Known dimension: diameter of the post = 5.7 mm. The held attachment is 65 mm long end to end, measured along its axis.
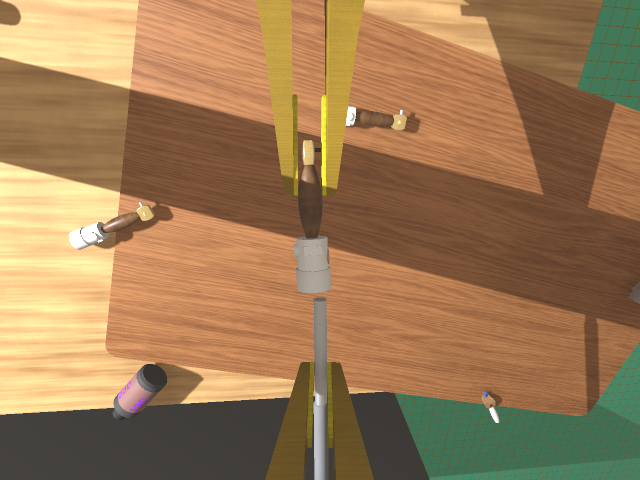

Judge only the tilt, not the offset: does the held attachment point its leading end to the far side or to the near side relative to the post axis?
near side
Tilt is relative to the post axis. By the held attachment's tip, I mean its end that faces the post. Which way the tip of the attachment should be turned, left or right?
It should be turned to the left.
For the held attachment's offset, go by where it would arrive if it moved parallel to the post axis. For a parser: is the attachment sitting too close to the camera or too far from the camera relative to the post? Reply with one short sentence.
It is too far from the camera.
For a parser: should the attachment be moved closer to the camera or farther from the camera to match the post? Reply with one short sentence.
It should be moved closer to the camera.
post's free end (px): (320,299)
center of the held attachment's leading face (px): (314,288)
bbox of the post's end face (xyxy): [313, 297, 326, 301]
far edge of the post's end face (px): (320,297)
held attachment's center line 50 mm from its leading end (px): (309,177)
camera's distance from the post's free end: 16.8 cm
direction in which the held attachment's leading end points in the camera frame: [0.04, 0.99, 0.14]
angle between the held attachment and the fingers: 4 deg
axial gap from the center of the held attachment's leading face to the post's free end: 2.9 mm
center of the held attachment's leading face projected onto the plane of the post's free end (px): (314,295)
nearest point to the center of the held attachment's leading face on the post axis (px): (320,293)
